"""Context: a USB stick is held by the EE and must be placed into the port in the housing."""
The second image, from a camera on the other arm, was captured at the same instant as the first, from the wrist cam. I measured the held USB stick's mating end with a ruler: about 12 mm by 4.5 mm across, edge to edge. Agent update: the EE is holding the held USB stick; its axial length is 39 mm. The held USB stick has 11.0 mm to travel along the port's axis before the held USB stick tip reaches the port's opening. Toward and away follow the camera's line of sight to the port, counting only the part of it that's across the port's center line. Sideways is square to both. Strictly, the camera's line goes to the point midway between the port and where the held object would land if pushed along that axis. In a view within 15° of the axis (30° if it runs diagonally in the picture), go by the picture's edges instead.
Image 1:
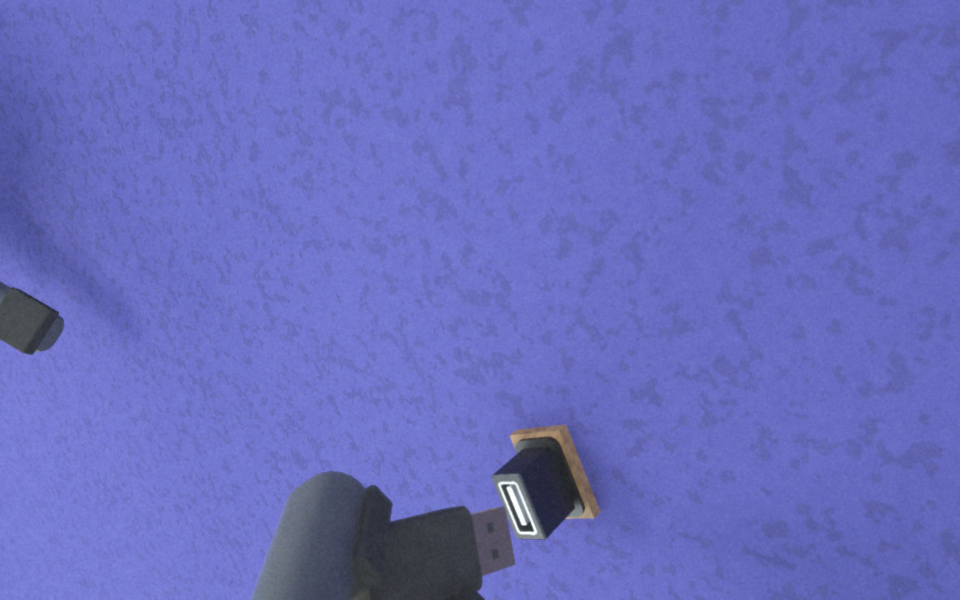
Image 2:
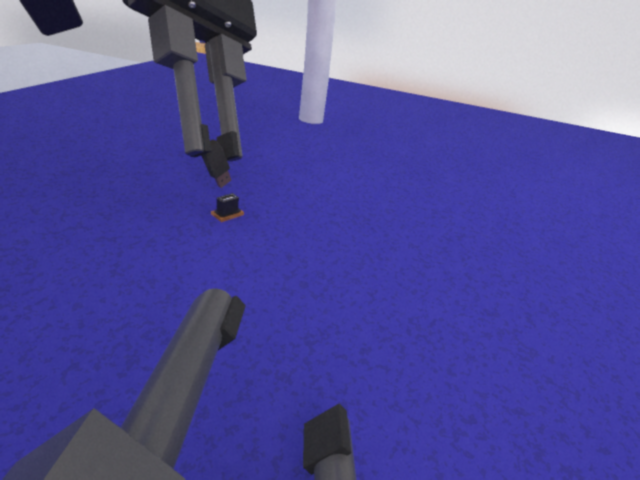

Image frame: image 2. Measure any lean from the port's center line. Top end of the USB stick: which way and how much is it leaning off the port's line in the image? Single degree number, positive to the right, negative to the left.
-18°

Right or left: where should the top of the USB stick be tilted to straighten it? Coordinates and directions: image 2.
right

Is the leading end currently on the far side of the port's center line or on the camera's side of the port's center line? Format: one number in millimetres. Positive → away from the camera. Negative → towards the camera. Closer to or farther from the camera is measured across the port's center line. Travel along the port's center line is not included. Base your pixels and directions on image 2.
3.6

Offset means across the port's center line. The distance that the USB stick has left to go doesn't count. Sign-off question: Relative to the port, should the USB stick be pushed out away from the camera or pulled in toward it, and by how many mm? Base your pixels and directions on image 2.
In toward the camera, 3.6 mm

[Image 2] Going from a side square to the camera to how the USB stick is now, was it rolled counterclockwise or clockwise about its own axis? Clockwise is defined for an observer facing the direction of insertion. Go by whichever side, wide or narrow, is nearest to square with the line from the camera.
counterclockwise

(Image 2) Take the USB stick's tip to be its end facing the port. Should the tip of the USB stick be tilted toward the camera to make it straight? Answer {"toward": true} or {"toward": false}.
{"toward": true}

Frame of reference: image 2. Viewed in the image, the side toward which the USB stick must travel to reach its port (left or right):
Right

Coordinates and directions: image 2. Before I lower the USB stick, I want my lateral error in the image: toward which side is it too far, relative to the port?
The left.
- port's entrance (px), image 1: (517,508)
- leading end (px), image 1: (503,535)
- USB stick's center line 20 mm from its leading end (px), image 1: (434,556)
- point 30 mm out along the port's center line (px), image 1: (432,589)
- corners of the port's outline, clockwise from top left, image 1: (499,484), (515,483), (535,532), (519,531)
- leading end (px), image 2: (224,183)
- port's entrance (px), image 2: (227,197)
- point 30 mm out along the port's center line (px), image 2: (227,164)
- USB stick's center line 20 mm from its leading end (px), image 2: (217,164)
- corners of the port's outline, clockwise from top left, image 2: (219,197), (232,194), (235,196), (223,200)
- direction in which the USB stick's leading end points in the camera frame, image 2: [0.12, 0.65, 0.75]
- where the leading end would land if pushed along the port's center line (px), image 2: (224,195)
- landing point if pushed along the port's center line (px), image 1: (532,507)
